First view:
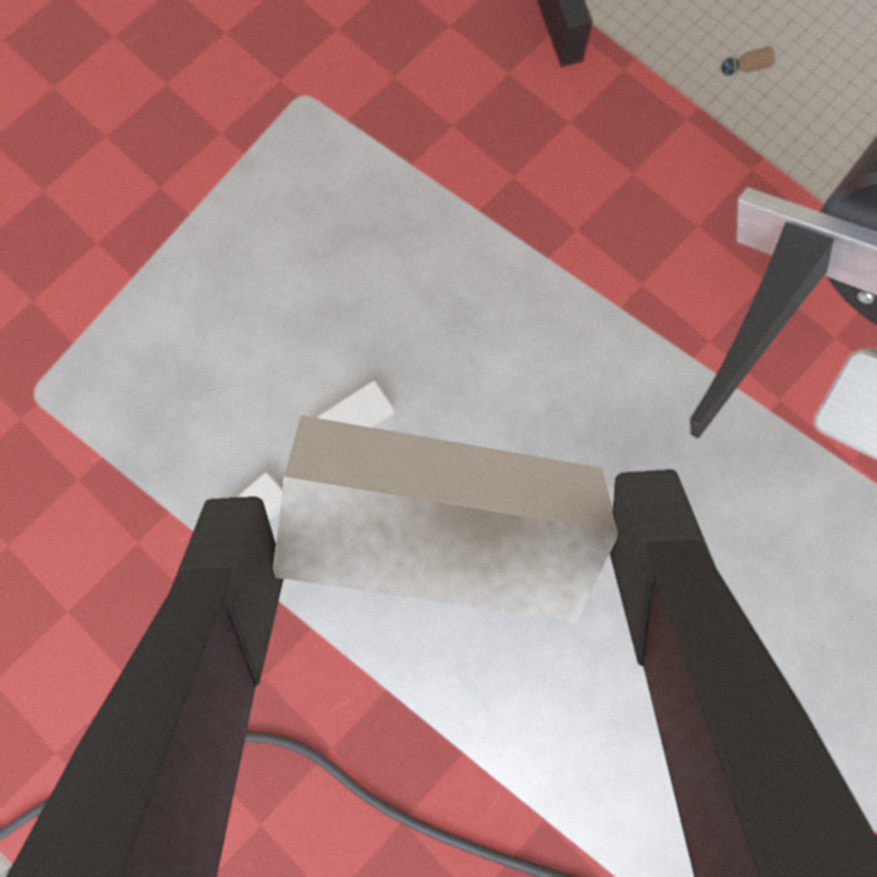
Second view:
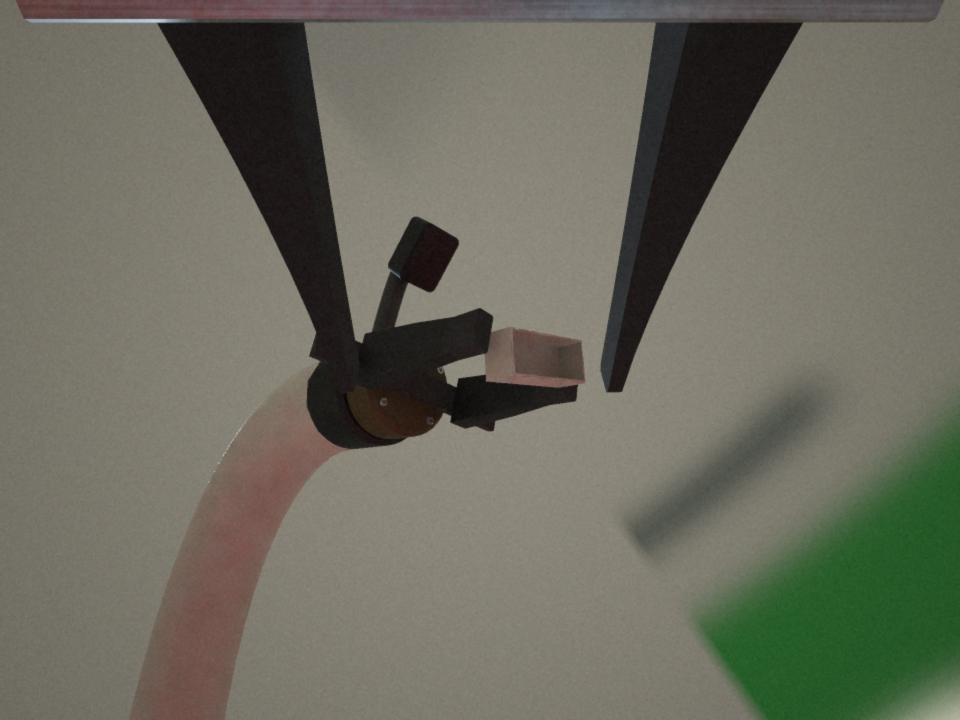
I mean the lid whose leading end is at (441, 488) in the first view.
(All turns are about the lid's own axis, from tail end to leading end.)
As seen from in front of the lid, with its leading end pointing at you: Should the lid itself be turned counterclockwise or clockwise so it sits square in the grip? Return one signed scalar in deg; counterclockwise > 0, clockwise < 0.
-17
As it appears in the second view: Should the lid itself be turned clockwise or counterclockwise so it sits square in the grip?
clockwise
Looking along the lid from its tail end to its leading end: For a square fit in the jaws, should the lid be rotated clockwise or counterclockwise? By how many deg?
17° counterclockwise
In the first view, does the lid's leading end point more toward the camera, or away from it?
away
